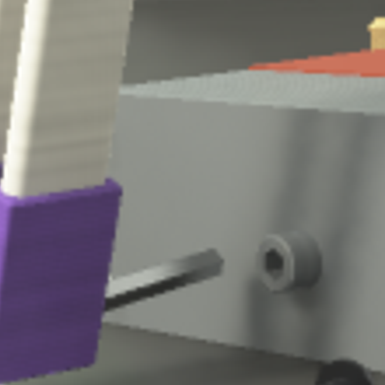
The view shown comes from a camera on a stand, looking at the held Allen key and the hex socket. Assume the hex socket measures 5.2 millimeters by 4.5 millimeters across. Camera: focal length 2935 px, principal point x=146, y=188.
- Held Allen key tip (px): x=214, y=261
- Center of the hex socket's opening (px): x=273, y=264
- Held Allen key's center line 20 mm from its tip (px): x=117, y=292
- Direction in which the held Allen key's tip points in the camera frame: [0.74, -0.22, 0.63]
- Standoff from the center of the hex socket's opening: 2 mm
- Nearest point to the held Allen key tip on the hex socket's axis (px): x=263, y=266
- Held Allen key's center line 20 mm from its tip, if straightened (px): x=111, y=280
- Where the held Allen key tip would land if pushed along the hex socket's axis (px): x=225, y=259
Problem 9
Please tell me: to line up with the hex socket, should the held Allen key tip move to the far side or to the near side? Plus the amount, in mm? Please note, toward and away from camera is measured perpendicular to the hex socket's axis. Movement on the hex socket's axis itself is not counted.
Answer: Near side, 12 mm
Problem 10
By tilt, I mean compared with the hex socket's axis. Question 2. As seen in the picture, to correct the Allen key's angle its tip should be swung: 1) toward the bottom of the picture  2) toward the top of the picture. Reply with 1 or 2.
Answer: 1
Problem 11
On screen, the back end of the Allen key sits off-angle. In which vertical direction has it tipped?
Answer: Down
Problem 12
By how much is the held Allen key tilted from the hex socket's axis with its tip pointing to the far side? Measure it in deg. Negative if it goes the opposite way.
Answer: 3
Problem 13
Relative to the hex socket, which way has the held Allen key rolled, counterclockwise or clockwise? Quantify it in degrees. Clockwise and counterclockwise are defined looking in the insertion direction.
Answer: Can't tell exactly from this view: somewhere between 48° clockwise and 7° clockwise. A closer look or another angle would help.
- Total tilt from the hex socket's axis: 6°
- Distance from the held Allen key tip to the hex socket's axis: 12 mm
